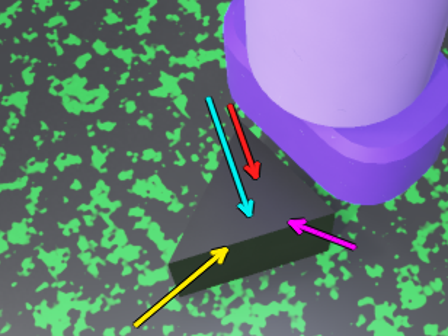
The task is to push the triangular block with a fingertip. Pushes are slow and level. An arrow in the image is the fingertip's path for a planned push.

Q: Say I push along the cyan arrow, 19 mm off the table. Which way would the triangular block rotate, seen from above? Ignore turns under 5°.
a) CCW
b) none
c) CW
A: c
